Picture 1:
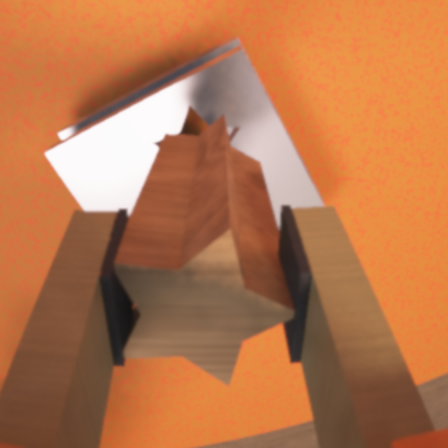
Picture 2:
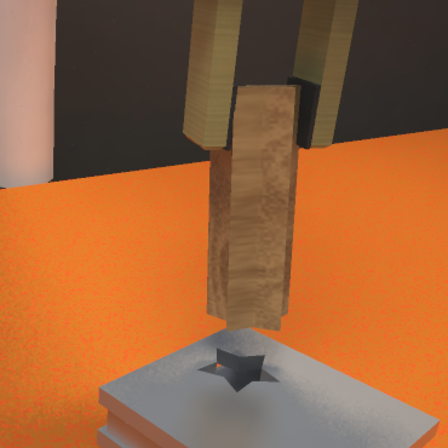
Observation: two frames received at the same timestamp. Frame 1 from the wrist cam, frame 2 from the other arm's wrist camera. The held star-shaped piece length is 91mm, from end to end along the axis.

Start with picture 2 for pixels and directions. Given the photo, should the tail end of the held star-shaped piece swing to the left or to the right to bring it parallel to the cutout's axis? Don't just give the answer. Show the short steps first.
Leading end at (248, 318)
50 mm back along its center line: (254, 197)
If it were straight, that would be at (266, 201)
The difference has a component of 12.6 px to the left
At about 2.66 px/mm, that's 12.6 / 2.66 = 4.7 mm
Its tail end leans asin(4.7 / 50) = 5° that way, so its leading end points to the right
Answer: right
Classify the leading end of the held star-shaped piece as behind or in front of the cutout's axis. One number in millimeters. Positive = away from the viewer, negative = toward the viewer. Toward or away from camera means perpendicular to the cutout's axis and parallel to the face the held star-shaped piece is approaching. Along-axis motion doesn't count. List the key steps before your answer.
Picture 2: leading end at (248, 318), cutout at (239, 368)
Picture 1: leading end at (207, 162), cutout at (198, 148)
Let g be the gap along the axis, d the offset away from picture 2's camera, and s the offset to the right in picture 2
s ≈ 0.9 mm
In picture 2 it looks 21.0 mm out along the axis: 0.85 g + 0.52 d = 21.0
In picture 1 it looks 4.6 mm out along the axis: 0.4 g - 0.82 d + 0.41 s = 4.6
Solving: g = 21.5 mm, d = 5.3 mm
Answer: 5.3
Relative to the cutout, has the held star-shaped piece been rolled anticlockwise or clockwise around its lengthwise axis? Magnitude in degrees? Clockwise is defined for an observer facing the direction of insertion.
clockwise, 28°
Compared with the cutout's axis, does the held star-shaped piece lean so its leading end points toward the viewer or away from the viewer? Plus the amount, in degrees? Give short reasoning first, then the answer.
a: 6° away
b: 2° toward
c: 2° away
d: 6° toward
If it were straight, the held star-shaped piece would be seen about 63° from end-on
It's seen about 69° from end-on
Its tail end leans 69 - 63 = 6° away from the viewer, so its leading end points toward the viewer
Answer: d
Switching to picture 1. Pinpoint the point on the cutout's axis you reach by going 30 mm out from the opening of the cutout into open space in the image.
(198, 185)
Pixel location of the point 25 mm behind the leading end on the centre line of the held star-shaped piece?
(206, 187)
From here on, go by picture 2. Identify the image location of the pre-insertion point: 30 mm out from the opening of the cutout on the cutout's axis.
(248, 305)
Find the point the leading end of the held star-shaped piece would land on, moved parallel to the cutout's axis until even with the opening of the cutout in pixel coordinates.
(242, 362)
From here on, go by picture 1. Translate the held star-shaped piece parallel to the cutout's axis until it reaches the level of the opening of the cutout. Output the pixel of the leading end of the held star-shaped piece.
(207, 138)
